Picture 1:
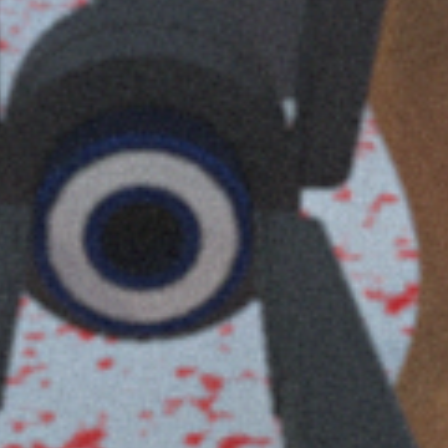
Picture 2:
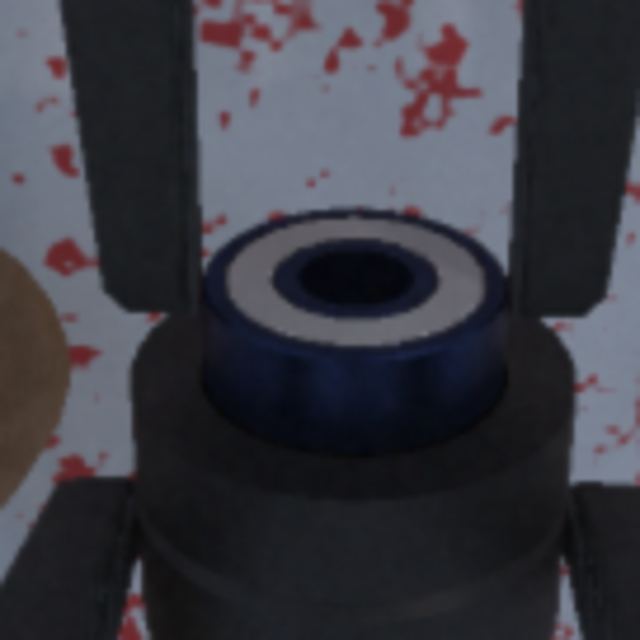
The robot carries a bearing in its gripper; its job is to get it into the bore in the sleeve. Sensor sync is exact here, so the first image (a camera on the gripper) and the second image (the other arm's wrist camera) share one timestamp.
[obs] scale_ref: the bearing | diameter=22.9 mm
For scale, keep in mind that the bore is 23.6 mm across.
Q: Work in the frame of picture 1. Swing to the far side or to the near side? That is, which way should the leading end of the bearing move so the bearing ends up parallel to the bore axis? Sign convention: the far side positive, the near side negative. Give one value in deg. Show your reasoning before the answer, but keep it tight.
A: If it were straight, the bearing would be seen about 26° from end-on
It's seen about 25° from end-on
Its back end leans 26 - 25 = 1° to the near side, so its leading end points to the far side
Final answer: -1
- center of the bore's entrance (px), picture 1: (143, 204)
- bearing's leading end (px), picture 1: (143, 206)
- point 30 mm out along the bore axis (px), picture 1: (139, 349)
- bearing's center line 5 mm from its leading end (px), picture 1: (142, 226)
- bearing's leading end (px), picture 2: (354, 367)
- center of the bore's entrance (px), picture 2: (354, 370)
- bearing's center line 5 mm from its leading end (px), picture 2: (355, 311)
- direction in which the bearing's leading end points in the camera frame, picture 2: [-0.02, 0.86, 0.52]
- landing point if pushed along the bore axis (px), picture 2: (354, 369)
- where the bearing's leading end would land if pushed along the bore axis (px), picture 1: (143, 205)
